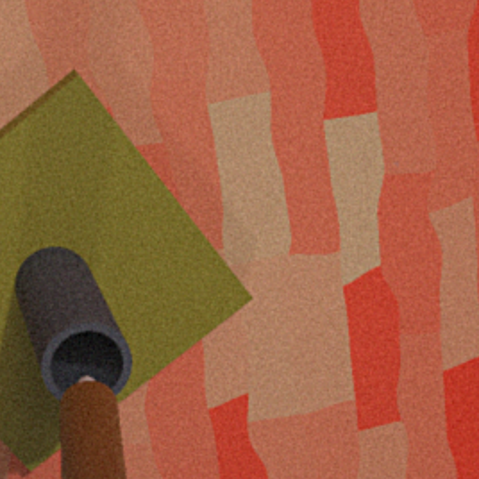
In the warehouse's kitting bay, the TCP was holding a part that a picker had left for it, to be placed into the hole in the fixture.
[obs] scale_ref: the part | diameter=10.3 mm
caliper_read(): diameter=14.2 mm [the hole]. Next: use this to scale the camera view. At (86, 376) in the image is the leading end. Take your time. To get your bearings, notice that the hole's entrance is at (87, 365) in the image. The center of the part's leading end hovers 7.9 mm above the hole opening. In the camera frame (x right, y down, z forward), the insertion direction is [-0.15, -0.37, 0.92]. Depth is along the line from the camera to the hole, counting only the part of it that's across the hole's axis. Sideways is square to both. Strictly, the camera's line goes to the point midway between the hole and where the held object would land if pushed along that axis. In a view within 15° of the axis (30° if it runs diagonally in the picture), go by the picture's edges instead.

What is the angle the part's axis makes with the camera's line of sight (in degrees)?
23.3°
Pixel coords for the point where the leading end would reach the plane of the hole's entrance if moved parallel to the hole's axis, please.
(80, 361)
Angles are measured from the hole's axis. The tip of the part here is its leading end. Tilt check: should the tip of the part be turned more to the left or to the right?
left
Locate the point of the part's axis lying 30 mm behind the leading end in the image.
(91, 448)
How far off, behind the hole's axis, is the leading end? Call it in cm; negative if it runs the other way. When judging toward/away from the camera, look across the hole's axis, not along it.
-0.14
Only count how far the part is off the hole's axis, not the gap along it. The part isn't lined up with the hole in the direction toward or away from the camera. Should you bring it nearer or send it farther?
Farther
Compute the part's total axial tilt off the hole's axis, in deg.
7.1°
